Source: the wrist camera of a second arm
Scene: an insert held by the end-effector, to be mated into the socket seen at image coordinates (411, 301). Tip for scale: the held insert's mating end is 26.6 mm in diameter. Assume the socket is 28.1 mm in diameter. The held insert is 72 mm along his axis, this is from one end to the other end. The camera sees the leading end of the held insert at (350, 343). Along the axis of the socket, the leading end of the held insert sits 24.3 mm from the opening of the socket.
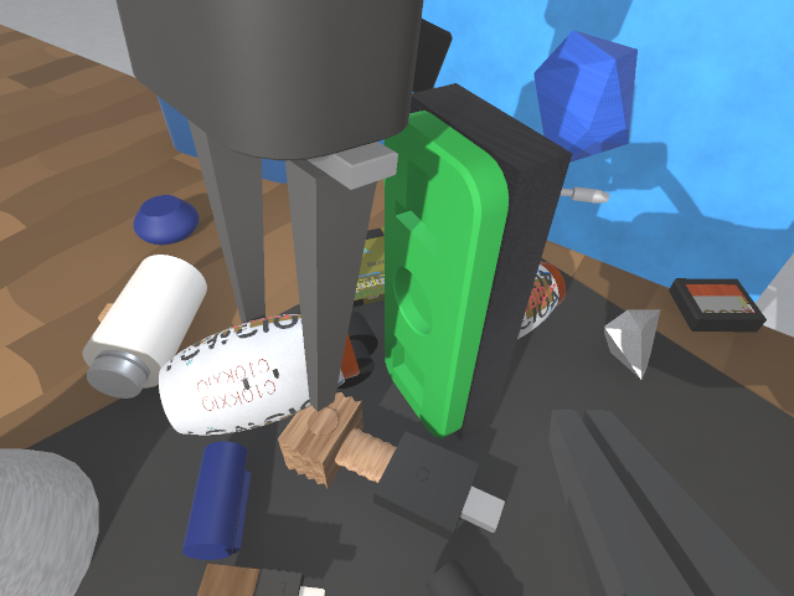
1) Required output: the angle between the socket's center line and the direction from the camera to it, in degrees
67.0
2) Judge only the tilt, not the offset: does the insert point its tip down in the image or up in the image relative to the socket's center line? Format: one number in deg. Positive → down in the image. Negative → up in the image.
5.8
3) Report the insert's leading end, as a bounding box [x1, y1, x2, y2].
[341, 314, 359, 372]
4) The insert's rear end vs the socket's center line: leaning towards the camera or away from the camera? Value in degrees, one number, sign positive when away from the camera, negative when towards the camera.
14.1
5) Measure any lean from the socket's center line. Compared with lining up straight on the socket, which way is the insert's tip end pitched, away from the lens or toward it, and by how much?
Toward the lens, 14.1°
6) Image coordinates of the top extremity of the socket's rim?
(397, 269)
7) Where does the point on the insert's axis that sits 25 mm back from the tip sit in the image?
(291, 361)
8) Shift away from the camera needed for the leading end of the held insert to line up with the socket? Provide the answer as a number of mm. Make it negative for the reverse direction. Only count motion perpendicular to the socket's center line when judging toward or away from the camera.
-19
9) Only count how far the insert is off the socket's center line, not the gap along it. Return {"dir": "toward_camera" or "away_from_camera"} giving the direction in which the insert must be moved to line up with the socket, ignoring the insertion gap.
{"dir": "toward_camera"}
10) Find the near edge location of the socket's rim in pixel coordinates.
(424, 295)
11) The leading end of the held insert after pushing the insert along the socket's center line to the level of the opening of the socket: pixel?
(401, 321)
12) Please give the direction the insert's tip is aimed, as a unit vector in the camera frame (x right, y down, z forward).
[0.95, -0.29, 0.13]
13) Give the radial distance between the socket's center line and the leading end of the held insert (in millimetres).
20
